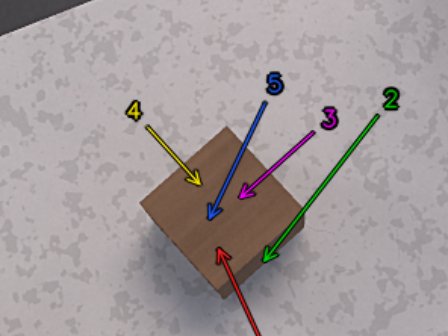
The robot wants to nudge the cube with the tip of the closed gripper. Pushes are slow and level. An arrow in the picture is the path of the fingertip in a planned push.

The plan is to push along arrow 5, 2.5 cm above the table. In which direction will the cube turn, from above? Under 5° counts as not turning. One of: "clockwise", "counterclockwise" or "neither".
counterclockwise
